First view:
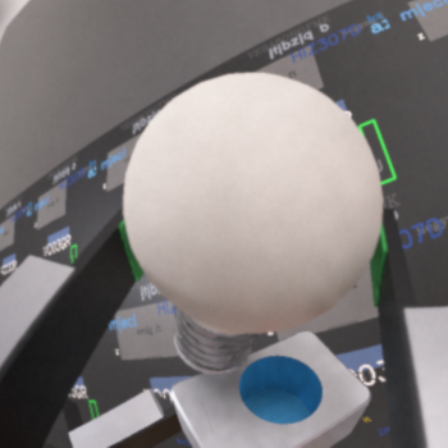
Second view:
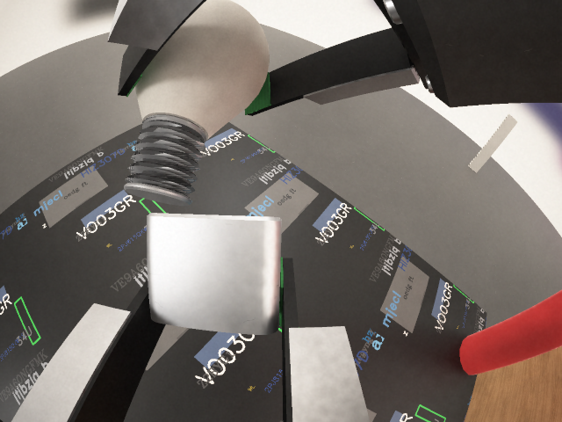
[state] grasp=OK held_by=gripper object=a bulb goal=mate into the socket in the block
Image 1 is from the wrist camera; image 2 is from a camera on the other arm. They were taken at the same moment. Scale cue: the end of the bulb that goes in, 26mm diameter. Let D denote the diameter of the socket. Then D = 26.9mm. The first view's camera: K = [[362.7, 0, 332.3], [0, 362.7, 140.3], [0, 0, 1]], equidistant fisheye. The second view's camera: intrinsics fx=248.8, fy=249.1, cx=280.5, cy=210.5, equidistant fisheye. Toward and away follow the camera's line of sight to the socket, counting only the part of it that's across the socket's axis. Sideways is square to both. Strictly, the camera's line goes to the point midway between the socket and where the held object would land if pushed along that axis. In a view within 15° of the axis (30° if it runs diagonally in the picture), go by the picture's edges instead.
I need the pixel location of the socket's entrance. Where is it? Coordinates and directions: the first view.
[281, 388]
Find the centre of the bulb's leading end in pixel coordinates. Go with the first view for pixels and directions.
[211, 343]
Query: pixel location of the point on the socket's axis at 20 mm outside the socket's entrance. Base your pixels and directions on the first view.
[287, 356]
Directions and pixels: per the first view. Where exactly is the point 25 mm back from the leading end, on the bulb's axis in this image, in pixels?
[224, 298]
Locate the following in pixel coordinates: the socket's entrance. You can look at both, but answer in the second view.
[227, 215]
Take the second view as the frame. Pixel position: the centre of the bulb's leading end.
[156, 198]
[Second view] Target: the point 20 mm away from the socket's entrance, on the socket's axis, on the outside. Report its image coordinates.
[229, 162]
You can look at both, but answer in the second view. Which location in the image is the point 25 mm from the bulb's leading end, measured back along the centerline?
[174, 132]
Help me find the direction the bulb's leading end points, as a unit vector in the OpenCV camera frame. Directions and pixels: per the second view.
[-0.15, 0.98, -0.16]
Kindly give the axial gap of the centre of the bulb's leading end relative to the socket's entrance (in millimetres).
5 mm
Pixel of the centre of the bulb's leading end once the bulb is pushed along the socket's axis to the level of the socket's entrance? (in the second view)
[156, 213]
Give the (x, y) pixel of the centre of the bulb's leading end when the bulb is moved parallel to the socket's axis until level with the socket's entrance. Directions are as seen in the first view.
[212, 351]
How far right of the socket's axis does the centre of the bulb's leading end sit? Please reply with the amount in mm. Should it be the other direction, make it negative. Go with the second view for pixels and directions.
-26
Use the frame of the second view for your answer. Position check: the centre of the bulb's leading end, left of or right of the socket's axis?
Left
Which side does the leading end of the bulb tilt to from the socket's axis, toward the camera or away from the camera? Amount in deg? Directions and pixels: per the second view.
Toward, 5°
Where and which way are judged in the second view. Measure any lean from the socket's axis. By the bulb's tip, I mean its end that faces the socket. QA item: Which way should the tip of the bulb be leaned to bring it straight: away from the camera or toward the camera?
The tip should be leaned 5° away from the camera.
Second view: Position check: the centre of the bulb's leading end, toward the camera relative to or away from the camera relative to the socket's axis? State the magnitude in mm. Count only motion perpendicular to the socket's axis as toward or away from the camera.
Toward, 4 mm
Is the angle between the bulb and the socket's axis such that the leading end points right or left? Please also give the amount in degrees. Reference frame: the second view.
Left, 9°
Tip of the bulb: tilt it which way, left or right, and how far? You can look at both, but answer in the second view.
9° to the right
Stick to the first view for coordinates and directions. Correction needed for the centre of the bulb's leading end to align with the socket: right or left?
Right
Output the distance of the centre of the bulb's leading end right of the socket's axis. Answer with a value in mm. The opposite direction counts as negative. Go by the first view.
-23
